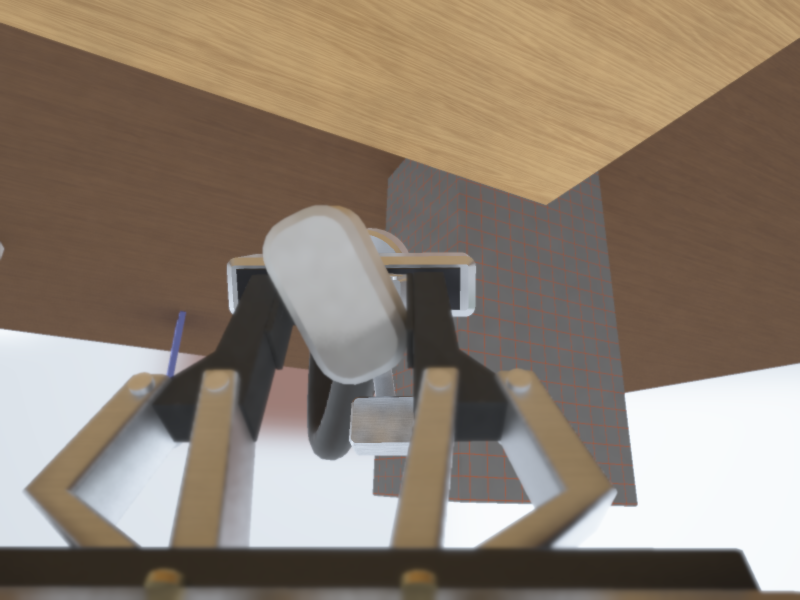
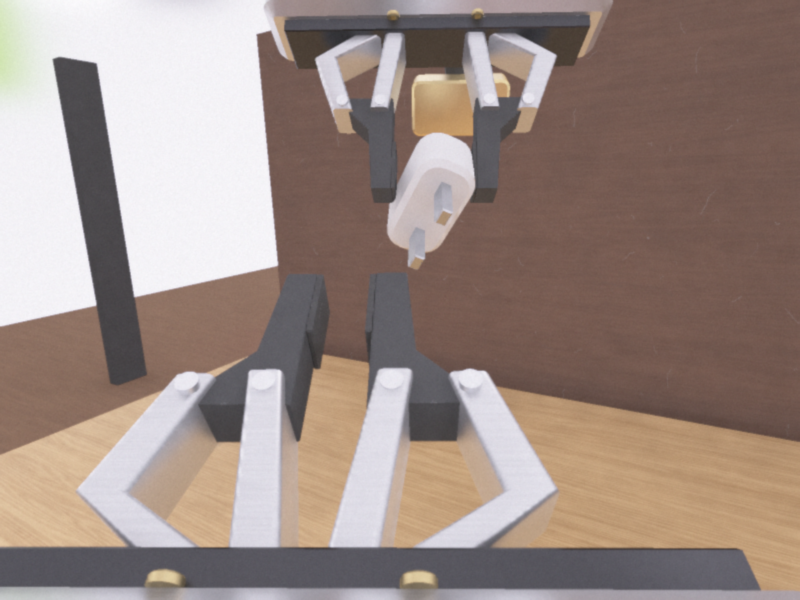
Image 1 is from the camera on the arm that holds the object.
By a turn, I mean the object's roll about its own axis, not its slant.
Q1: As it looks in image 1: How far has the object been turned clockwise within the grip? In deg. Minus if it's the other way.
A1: -25

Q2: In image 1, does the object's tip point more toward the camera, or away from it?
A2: away

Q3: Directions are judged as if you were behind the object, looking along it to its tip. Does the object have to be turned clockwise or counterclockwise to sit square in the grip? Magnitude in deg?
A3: 25° clockwise

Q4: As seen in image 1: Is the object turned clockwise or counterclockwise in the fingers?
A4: counterclockwise
